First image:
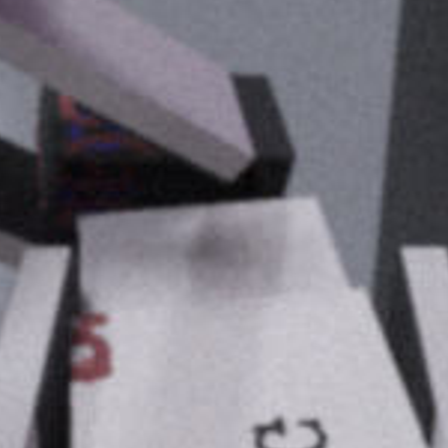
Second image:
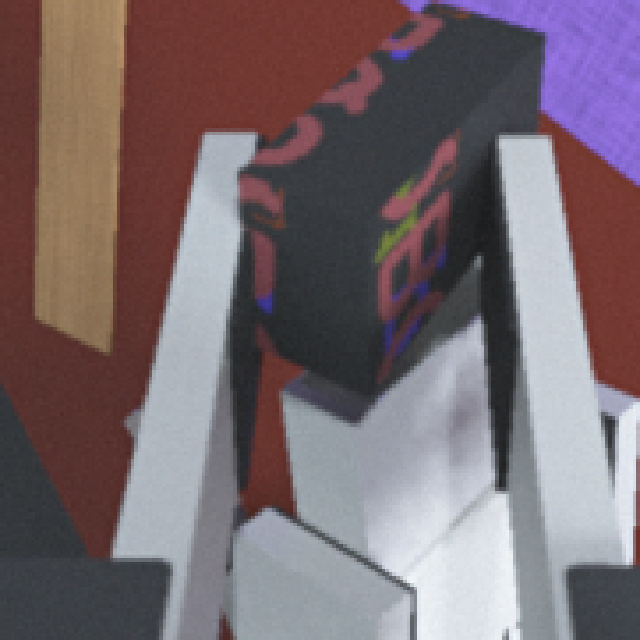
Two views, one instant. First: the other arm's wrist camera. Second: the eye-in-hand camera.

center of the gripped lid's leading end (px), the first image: (170, 190)
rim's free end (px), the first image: (199, 236)
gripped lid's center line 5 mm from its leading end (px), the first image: (166, 169)
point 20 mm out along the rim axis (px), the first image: (185, 168)
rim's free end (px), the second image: (417, 325)
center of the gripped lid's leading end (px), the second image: (401, 260)
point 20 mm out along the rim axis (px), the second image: (402, 175)
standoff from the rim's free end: 1.12 cm
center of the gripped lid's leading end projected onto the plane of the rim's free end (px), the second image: (409, 344)
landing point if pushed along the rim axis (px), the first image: (177, 230)
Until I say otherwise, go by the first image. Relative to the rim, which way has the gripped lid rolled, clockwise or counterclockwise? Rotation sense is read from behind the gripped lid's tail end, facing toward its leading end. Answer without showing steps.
counterclockwise
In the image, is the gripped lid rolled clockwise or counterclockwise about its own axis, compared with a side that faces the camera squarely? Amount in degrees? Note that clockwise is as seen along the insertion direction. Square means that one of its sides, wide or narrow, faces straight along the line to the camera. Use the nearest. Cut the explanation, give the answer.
18° counterclockwise
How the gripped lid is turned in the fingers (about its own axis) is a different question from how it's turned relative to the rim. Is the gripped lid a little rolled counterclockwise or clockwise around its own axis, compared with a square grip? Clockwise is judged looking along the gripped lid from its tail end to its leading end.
clockwise
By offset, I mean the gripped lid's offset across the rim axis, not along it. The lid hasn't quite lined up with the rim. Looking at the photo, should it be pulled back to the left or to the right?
It should be pulled back to the right.
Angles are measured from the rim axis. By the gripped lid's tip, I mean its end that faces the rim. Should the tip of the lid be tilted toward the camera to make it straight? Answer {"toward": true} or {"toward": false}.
{"toward": true}
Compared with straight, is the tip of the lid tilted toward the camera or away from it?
The tip is tilted 11° away from the camera.
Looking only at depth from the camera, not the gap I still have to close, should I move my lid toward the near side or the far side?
Toward the far side.
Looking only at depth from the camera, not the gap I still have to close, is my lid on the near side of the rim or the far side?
It's on the near side.
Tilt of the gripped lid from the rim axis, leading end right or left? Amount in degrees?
2° right
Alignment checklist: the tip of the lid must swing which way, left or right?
left
